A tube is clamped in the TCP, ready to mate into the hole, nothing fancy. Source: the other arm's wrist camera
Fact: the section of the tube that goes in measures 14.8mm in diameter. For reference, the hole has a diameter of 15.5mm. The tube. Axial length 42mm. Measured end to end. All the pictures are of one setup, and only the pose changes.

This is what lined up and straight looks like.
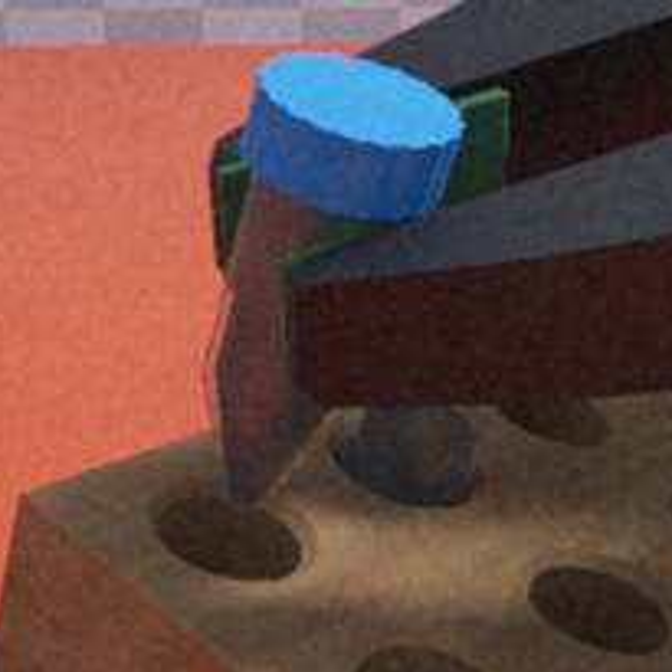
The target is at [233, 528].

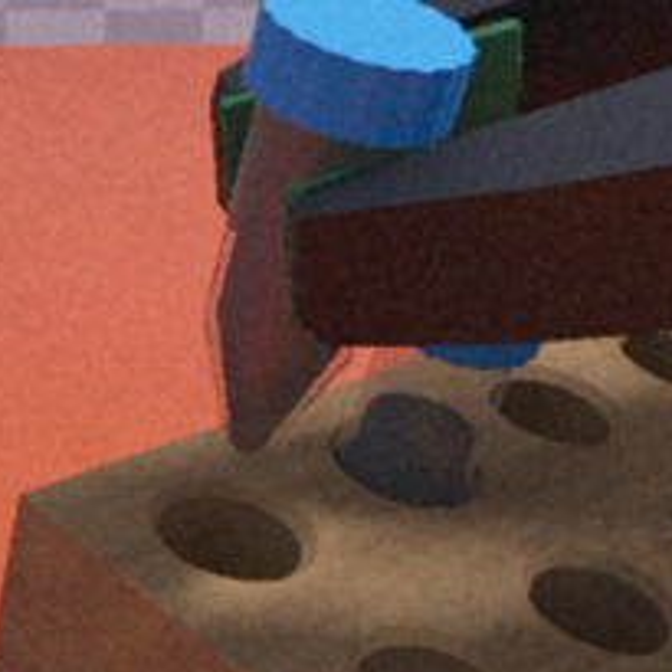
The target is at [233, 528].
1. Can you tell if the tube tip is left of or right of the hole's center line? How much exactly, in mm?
1.2 mm left
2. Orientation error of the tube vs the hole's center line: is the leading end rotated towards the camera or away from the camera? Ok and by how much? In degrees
0°
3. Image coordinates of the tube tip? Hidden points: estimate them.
[243, 451]
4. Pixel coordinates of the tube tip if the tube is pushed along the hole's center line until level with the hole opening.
[219, 535]

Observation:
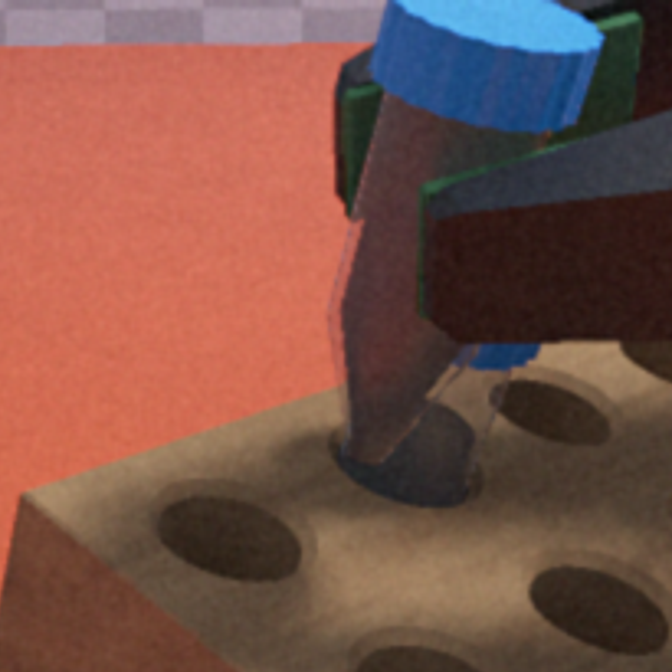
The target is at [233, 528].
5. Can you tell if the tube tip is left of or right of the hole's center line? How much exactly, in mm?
10.5 mm right
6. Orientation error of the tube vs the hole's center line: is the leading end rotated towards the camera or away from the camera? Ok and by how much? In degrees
3° towards
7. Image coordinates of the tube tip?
[365, 454]
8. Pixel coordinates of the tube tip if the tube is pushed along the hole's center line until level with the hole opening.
[331, 553]

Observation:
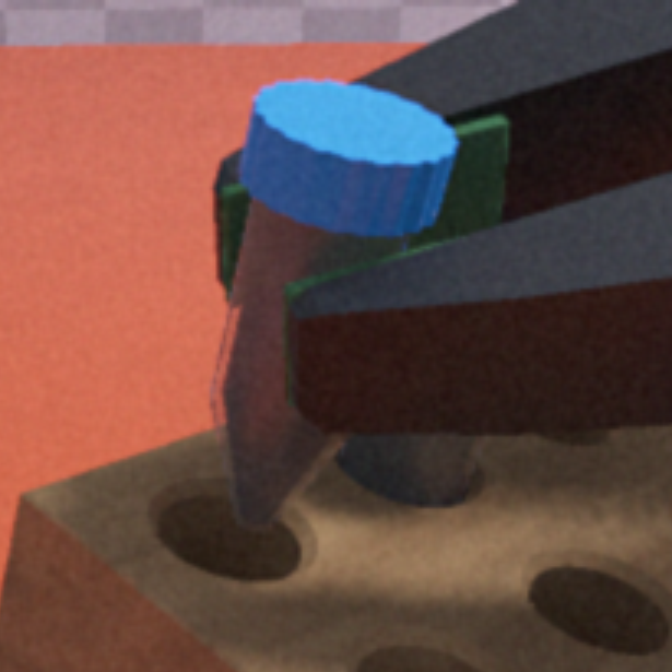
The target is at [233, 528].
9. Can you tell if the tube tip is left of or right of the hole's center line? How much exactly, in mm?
1.8 mm right
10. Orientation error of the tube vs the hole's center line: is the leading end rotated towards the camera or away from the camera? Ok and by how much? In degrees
2° towards
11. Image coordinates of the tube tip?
[253, 523]
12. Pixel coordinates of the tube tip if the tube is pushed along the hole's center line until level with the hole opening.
[251, 527]

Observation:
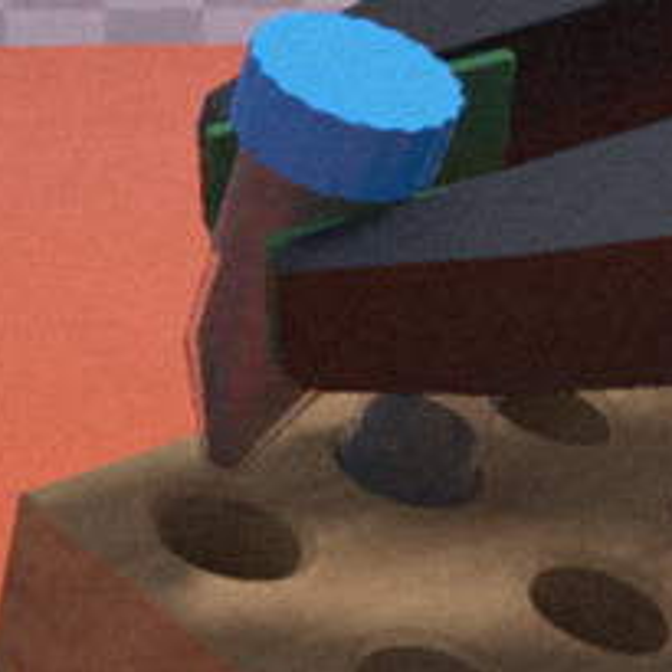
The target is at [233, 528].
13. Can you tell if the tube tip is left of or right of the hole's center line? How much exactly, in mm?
3.0 mm left
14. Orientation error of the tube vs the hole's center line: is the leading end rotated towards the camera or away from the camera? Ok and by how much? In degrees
5° away
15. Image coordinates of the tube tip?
[220, 465]
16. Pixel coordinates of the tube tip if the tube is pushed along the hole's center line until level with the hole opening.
[202, 530]

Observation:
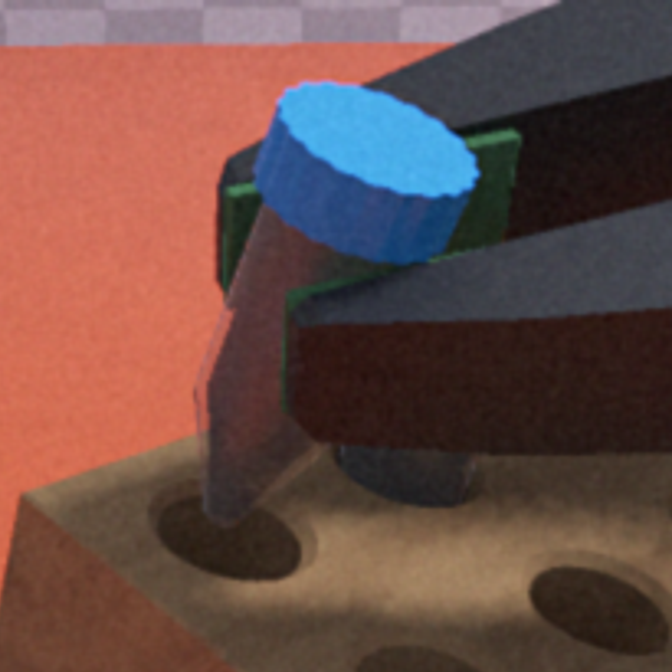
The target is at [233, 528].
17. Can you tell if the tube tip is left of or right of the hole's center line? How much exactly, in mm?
1.6 mm left
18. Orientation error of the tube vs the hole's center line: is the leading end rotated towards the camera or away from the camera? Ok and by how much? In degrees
2° away
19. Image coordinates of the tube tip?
[221, 515]
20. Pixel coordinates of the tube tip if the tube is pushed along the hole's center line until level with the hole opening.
[217, 528]

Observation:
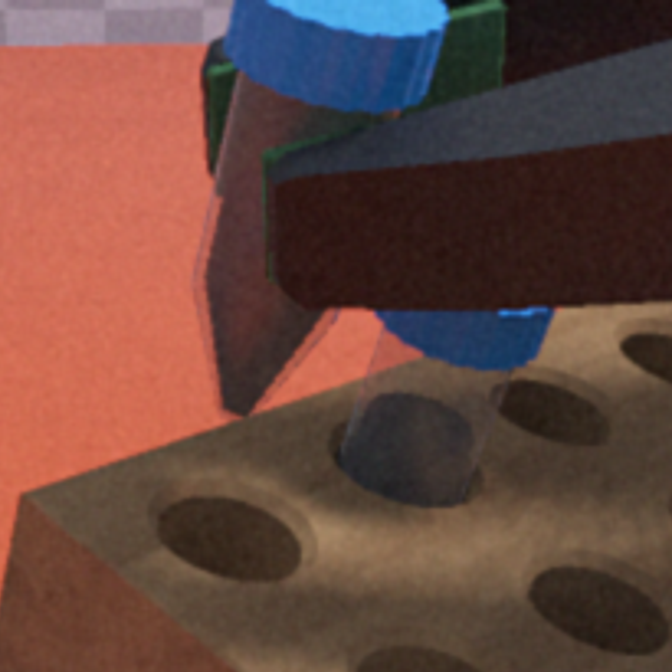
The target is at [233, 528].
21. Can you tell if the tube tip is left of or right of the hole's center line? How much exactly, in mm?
3.1 mm left
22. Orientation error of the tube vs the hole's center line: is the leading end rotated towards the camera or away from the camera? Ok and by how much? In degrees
0°
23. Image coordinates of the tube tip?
[234, 414]
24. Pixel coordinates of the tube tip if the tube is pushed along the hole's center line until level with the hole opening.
[212, 494]

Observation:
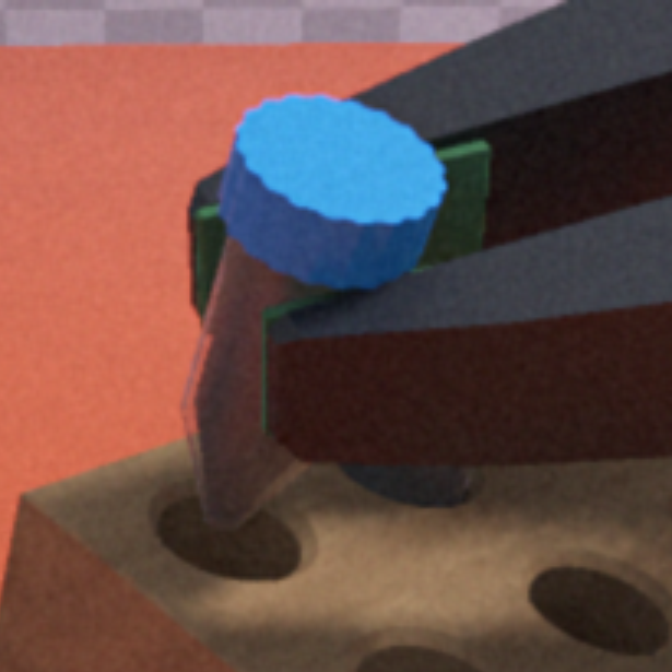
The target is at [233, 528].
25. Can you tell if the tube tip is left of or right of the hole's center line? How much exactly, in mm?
1.4 mm left
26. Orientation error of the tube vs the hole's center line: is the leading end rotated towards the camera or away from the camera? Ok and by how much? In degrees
8° away
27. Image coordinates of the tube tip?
[221, 519]
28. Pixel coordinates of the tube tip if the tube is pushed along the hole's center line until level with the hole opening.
[218, 528]
